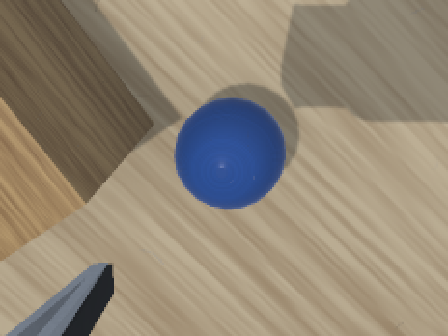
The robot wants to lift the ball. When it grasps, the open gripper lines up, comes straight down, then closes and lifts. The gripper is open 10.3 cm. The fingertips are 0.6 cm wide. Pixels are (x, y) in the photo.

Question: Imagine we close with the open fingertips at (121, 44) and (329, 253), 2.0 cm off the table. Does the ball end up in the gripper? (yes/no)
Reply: yes
